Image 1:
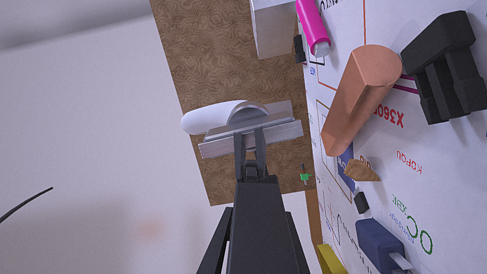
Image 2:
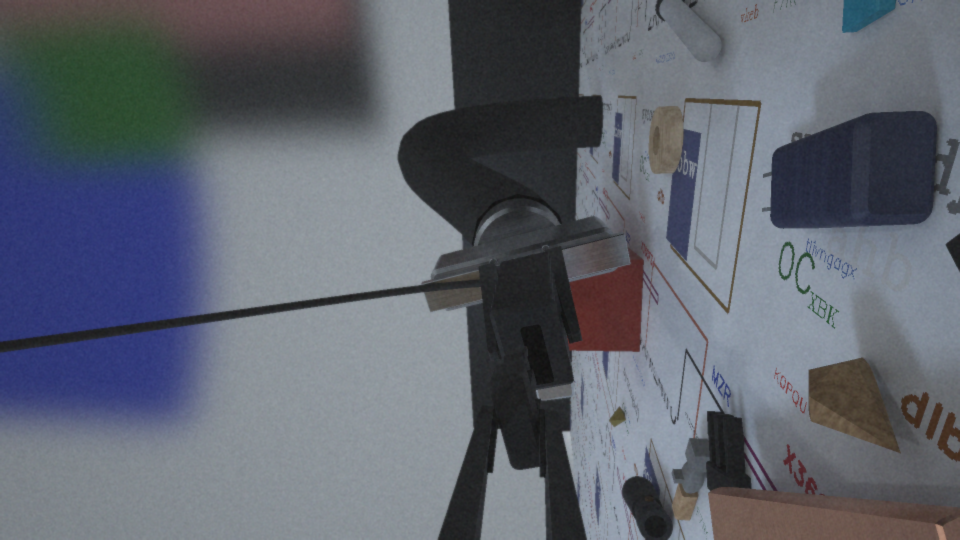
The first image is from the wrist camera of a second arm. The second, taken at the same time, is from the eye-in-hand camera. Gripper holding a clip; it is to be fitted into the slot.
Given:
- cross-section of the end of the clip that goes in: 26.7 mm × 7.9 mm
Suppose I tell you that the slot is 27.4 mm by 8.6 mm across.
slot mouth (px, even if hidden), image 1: (258, 205)
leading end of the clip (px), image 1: (250, 192)
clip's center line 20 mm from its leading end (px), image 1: (250, 183)
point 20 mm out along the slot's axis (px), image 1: (257, 189)
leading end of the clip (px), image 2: (524, 377)
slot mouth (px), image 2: (537, 355)
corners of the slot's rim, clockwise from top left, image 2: (519, 327), (540, 323), (555, 382), (535, 385)
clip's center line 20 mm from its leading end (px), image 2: (520, 398)
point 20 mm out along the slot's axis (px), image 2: (538, 381)
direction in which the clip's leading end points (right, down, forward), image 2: [0.16, -0.14, 0.98]
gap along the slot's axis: 15.8 mm
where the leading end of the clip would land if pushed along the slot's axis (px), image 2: (525, 357)
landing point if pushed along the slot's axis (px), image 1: (250, 205)
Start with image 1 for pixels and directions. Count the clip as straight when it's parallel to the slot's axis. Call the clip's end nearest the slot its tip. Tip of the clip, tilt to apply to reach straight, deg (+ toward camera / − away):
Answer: -10.3°
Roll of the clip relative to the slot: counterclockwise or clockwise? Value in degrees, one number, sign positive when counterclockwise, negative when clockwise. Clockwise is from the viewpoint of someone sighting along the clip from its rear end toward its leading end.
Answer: 1.3
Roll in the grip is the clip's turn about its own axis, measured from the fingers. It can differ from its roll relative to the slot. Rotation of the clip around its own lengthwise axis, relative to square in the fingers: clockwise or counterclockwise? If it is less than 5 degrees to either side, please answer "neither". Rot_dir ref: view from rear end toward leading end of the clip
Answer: counterclockwise
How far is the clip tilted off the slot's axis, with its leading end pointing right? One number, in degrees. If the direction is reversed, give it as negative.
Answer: 1.2
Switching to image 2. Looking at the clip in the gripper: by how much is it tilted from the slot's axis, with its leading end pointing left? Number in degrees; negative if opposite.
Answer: -2.9
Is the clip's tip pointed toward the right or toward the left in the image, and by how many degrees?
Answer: Toward the right, 2.9°
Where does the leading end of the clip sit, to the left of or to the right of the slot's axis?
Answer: left
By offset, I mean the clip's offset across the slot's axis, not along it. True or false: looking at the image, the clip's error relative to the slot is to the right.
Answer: False
